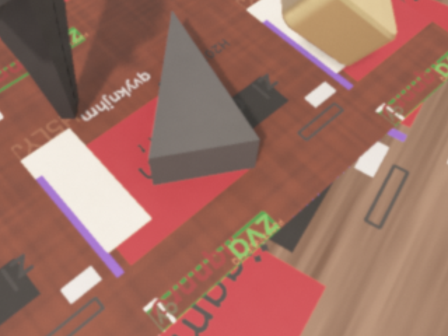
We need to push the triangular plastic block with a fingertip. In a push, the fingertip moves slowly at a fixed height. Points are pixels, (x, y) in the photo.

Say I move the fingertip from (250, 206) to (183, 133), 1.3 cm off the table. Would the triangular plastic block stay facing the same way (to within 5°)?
No
